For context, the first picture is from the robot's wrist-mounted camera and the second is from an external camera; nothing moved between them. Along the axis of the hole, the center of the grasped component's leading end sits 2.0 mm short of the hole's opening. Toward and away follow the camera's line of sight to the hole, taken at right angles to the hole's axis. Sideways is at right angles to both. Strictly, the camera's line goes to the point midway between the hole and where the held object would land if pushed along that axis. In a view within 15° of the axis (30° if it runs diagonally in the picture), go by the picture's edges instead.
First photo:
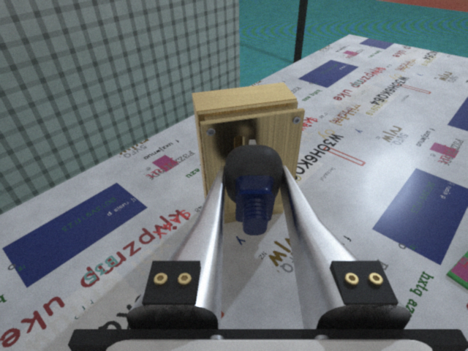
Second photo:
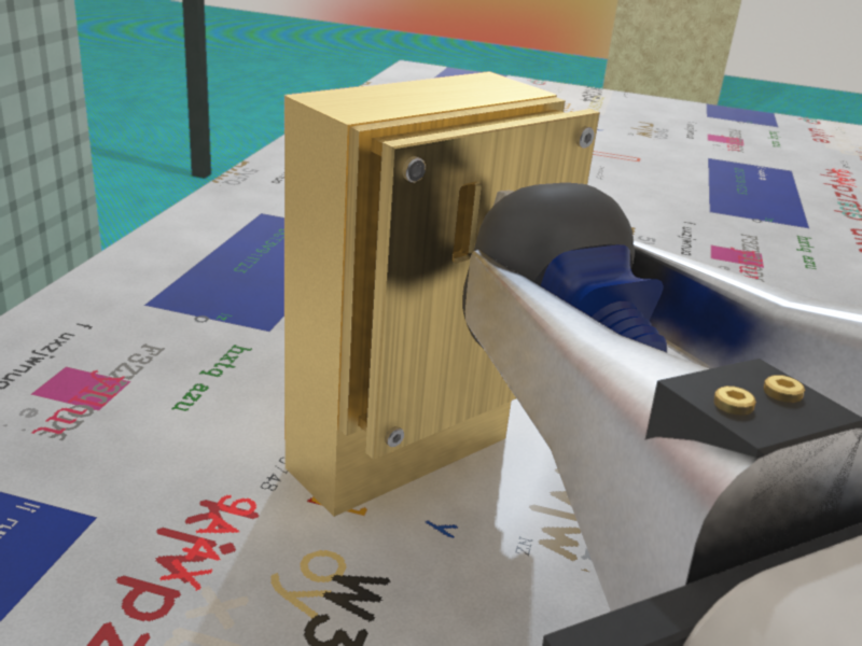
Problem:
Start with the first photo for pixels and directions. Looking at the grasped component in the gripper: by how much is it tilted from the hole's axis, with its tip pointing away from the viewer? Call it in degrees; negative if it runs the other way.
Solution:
-8

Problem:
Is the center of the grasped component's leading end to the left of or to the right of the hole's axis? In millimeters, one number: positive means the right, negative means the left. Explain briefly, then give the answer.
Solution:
Tip at (251, 147), hole at (239, 148)
Gap along the axis ≈ 2.0 mm
Pushed straight in, it lands at (250, 145)
Its miss has a component of 11.6 px to the right
Scale that way ≈ 1.54 px/mm
Offset = 11.6 / 1.54 = 7.5 mm
Answer: 7.5

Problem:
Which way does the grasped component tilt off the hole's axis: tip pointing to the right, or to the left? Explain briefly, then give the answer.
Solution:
Tip at (251, 147)
50 mm back along its center line: (254, 215)
If it were straight, that would be at (276, 201)
The difference has a component of 25.4 px to the left
At about 1.86 px/mm, that's 25.4 / 1.86 = 13.7 mm
Its rear end leans asin(13.7 / 50) = 16° that way, so its tip points to the right
Answer: right

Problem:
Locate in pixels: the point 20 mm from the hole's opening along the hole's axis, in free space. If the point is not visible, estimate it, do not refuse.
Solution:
(246, 167)

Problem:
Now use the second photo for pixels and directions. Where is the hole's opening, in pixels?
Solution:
(466, 222)

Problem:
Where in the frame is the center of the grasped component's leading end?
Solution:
(496, 216)

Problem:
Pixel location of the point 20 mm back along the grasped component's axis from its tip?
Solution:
(538, 266)

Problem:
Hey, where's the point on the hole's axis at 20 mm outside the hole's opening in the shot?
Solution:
(526, 253)

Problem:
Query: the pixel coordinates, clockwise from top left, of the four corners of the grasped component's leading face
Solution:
(497, 191), (511, 189), (495, 241), (482, 242)

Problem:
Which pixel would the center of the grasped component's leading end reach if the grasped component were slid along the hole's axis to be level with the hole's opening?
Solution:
(490, 213)
